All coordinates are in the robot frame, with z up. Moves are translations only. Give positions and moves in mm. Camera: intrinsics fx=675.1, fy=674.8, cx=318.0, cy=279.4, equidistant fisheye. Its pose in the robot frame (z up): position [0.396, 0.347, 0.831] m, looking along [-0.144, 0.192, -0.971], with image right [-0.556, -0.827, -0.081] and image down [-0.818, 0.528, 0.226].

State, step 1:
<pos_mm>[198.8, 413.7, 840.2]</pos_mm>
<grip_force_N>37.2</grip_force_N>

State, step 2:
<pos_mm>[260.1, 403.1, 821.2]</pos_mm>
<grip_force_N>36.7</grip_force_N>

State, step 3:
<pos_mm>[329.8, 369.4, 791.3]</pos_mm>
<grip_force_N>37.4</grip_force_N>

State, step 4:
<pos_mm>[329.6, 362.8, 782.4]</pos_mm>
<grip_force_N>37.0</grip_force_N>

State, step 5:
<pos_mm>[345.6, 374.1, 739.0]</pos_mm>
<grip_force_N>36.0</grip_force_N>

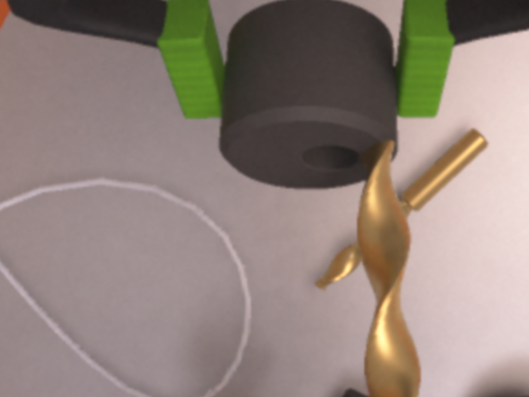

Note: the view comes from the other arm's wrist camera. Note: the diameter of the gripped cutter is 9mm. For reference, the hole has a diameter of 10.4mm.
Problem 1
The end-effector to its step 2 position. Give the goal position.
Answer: [260.1, 403.1, 821.2]

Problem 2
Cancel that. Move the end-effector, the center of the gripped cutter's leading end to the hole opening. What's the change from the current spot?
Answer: [3.2, 7.9, -3.3]
